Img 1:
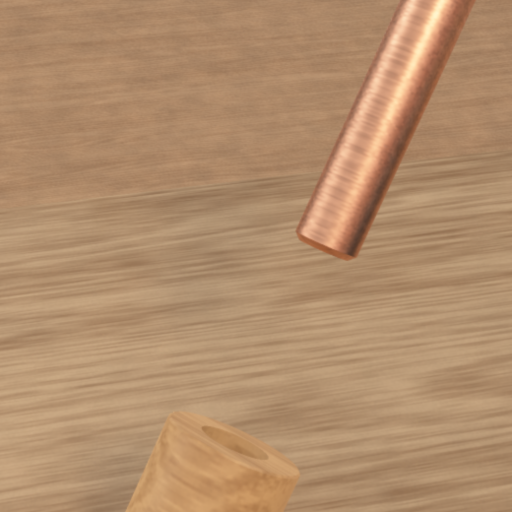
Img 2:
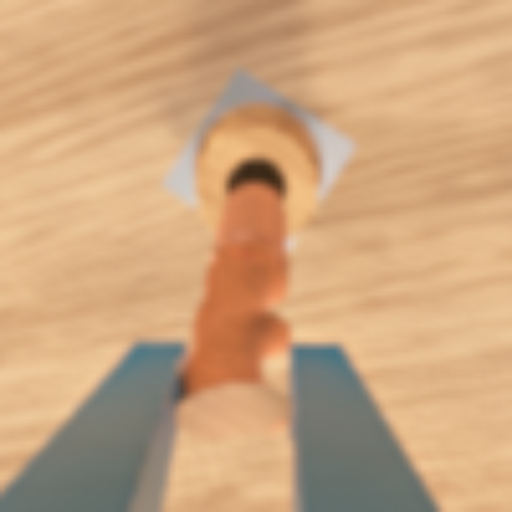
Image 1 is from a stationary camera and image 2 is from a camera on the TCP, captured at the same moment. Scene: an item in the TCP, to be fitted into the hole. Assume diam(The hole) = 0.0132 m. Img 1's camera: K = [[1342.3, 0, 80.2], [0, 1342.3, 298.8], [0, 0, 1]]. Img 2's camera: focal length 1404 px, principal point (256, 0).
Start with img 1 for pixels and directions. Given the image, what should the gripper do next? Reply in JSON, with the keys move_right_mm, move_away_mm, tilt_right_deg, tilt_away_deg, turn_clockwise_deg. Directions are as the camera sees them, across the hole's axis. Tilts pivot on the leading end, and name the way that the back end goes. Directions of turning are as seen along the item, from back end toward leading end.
{"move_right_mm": 0.0, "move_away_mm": 0.0, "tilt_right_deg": 0, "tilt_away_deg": 0, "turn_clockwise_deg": 0}
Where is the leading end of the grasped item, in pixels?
(323, 250)
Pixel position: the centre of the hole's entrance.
(234, 442)
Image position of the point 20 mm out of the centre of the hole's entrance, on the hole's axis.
(280, 343)
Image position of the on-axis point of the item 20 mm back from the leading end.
(371, 145)
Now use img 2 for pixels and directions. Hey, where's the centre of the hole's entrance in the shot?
(256, 187)
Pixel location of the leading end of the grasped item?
(253, 215)
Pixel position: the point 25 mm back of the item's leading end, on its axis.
(251, 238)
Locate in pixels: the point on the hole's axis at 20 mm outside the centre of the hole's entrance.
(255, 201)
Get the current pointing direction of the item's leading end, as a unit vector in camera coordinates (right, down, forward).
[0.01, 0.00, 1.00]
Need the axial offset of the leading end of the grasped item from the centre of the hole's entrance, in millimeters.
38
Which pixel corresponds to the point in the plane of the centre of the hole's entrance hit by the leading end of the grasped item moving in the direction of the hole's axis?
(256, 188)
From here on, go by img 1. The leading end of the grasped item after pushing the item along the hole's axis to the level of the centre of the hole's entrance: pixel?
(235, 442)
